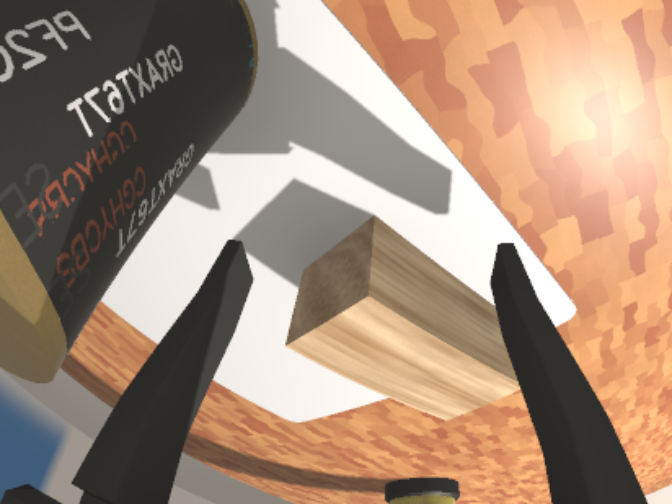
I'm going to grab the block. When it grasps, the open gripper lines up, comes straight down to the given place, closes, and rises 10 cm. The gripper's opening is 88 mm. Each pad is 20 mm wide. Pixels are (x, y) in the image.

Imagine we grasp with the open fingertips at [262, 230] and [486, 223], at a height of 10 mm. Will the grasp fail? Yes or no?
Yes
